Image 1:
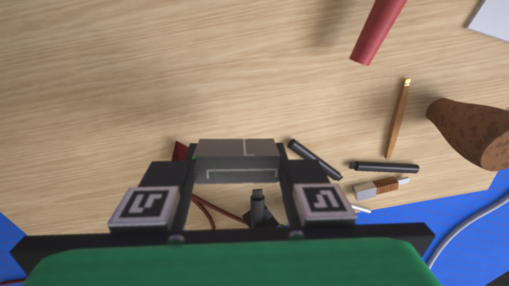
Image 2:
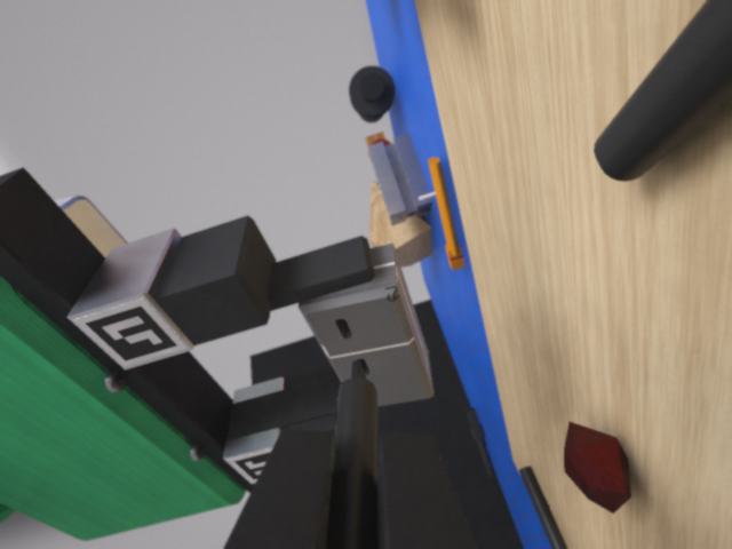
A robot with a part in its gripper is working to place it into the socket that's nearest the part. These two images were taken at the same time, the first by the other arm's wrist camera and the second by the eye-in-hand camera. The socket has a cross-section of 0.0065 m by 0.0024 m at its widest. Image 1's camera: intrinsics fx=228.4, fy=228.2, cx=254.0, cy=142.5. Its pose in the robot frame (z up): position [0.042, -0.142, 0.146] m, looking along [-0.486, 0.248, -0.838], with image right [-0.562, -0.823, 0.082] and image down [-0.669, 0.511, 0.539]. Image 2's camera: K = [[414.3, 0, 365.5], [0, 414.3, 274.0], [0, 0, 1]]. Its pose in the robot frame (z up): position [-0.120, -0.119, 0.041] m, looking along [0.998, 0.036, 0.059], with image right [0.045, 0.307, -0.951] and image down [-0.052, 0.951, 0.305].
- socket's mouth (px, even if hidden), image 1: (260, 176)
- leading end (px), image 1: (257, 189)
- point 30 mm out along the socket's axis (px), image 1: (258, 220)
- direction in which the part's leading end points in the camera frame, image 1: [-0.01, -0.92, -0.40]
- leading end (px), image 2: (359, 369)
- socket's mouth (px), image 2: (344, 329)
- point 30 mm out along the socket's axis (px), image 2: (335, 465)
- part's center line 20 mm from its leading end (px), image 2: (355, 468)
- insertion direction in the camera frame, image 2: [0.01, -0.65, 0.76]
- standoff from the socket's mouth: 10.7 mm
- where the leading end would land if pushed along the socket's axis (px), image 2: (360, 329)
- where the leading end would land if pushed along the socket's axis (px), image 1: (258, 173)
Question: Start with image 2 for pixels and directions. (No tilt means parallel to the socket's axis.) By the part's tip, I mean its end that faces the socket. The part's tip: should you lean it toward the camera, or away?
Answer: toward
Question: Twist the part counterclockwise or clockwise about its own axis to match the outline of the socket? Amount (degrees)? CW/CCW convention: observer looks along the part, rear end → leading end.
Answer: 3 deg counterclockwise
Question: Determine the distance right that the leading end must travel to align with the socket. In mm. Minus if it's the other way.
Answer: -3.5
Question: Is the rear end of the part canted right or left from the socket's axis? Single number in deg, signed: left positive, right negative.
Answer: +1
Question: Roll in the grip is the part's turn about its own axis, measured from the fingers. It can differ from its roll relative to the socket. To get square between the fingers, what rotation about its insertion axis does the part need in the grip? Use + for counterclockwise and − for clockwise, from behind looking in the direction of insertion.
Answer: -16°
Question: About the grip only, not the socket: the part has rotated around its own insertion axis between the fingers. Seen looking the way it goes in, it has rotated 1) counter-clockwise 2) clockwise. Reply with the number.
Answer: 1
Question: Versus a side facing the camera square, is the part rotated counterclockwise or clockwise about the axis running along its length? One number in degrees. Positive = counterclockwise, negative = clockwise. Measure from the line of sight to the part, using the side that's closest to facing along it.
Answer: +16
